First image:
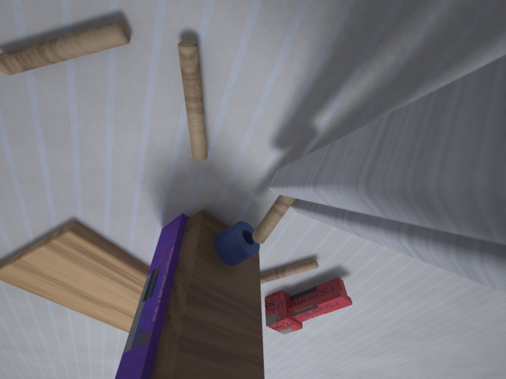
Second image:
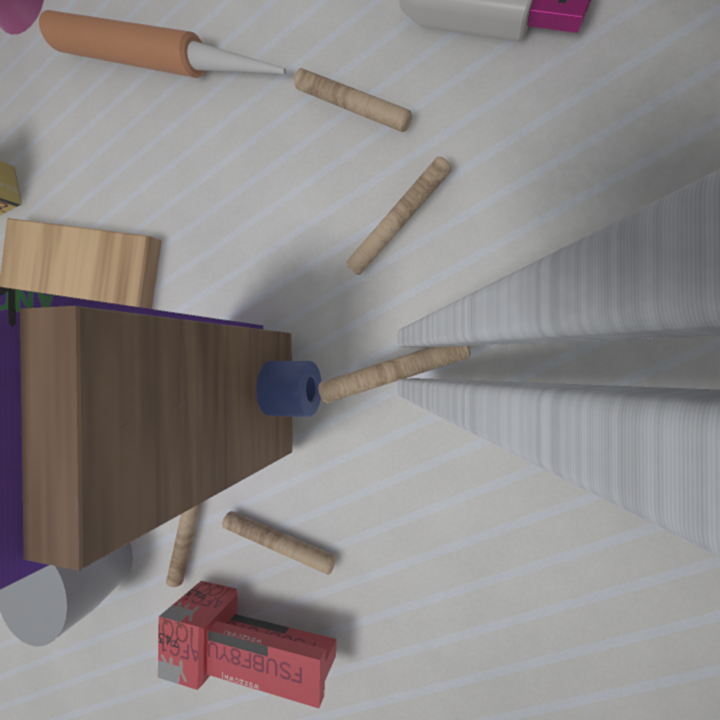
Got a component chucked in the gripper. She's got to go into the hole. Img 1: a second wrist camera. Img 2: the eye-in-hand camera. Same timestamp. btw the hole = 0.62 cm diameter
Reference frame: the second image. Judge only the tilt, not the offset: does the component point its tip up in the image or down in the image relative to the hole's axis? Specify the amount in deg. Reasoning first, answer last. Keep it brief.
Tip at x=321, y=393
30 mm back along its center line: x=440, y=355
If it were straight, that would be at x=448, y=396
The difference has a component of 42.4 px up in the image
At about 4.38 px/mm, that's 42.4 / 4.38 = 9.7 mm
Its tail end leans asin(9.7 / 30) = 19° that way, so its tip points down in the image
=> 19° down
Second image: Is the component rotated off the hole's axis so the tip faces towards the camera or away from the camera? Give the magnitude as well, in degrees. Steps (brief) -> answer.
If it were straight, the component would be seen about 68° from end-on
It's seen about 79° from end-on
Its tail end leans 79 - 68 = 11° away from the camera, so its tip points towards the camera
=> 11° towards
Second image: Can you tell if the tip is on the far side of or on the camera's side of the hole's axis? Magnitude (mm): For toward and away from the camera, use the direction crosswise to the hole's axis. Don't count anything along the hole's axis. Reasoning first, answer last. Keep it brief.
The second image: tip at x=321, y=393, hole at x=311, y=388
The first image: tip at x=257, y=239, hole at x=248, y=236
Let g be the gap along the axis, d the offset away from the second image's camera, and s the offset downward in the second image
s ≈ 1.1 mm
In the second image it looks 2.3 mm out along the axis: 0.92 g + 0.4 d = 2.3
In the first image it looks 2.5 mm across the axis (down is positive): -0.6 d + 0.8 s = 2.5
Solving: g = 3.7 mm, d = -2.7 mm
=> 2.7 mm to the camera's side
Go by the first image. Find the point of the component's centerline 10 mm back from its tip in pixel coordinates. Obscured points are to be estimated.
x=271, y=220
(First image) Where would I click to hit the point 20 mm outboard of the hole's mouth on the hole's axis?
x=289, y=212
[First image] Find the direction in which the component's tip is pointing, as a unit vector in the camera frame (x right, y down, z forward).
[-0.48, 0.78, 0.41]
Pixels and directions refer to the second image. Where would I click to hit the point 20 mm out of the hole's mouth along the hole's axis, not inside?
x=389, y=390
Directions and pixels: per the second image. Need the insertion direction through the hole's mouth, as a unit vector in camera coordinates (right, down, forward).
[-0.96, 0.00, 0.28]
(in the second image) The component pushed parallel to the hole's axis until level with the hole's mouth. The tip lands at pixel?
x=307, y=393
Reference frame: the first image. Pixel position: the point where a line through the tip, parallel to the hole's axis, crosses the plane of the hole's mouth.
x=250, y=243
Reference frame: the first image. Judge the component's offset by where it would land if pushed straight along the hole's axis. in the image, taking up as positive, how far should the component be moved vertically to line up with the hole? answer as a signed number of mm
+2.5 mm
